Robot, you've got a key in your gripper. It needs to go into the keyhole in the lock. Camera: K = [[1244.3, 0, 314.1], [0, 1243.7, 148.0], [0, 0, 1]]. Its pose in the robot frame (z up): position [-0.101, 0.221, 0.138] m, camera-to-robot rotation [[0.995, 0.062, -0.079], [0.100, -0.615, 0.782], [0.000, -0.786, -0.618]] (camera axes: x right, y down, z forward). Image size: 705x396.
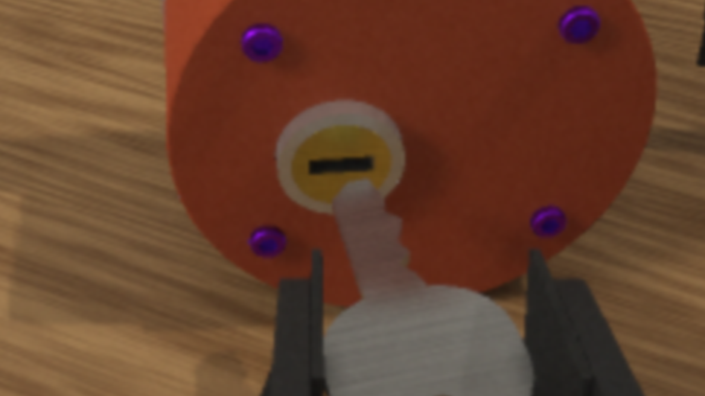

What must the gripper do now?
Tilt the key's rear end 6° left, pivoting on its leading end. Twist it 4° clockwise, as seen from its rear end. Move the key 1.8 mm left. Then guide it straight in.
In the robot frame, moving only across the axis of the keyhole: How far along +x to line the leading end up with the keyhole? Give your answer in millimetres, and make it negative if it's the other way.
-1.7
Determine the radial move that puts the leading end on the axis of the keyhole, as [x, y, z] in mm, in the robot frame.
[-1.7, -0.3, -0.6]
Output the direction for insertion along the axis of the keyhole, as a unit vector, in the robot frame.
[-0.20, 0.98, 0.00]
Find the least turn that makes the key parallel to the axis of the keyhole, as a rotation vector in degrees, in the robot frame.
[0, 0, -6]
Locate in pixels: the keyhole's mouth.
(341, 165)
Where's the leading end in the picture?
(358, 186)
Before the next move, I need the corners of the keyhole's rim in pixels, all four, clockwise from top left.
(309, 159), (374, 155), (373, 170), (309, 174)
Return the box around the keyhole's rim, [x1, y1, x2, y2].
[309, 155, 374, 174]
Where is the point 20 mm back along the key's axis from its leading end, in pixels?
(393, 283)
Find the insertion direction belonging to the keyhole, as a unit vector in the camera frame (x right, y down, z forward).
[-0.10, -0.61, 0.78]
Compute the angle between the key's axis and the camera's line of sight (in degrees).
42
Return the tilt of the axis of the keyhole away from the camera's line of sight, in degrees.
40
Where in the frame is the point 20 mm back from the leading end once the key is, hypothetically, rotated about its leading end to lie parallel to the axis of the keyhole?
(378, 283)
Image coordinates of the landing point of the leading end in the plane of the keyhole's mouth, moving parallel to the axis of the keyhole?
(353, 161)
